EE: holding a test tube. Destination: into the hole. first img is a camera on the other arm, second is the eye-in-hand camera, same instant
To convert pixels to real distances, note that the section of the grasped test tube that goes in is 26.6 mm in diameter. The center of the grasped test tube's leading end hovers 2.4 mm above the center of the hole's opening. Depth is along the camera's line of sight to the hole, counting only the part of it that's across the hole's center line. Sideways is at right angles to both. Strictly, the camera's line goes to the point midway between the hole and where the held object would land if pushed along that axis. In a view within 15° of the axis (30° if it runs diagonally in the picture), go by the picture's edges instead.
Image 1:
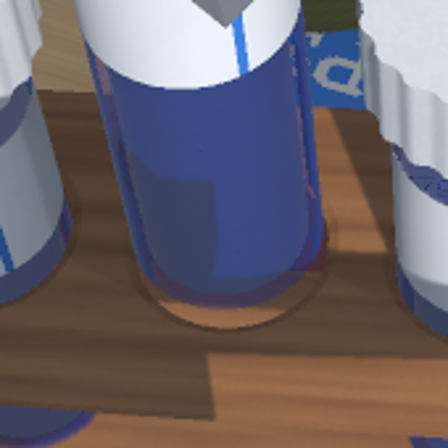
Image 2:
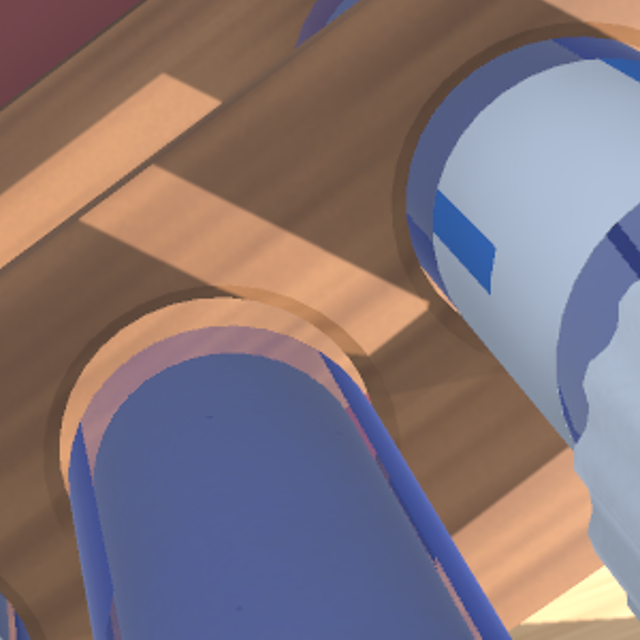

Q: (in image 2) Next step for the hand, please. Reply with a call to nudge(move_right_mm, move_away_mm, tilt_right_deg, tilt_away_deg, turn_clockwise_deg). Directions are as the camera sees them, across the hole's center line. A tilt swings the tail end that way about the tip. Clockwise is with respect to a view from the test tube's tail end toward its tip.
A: nudge(0.1, -0.2, 0, 0, 0)
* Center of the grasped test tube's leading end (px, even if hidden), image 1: x=228, y=232
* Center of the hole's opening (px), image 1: x=231, y=240
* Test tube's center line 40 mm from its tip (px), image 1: x=197, y=51
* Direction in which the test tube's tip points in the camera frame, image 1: [0.04, 0.47, 0.88]
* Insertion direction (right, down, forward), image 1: [0.04, 0.47, 0.88]
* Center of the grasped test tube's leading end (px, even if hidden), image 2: x=226, y=471
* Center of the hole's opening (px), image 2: x=220, y=455
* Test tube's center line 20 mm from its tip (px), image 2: x=278, y=613
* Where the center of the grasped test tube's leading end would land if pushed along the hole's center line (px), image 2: x=220, y=457
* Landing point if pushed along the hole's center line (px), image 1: x=229, y=241
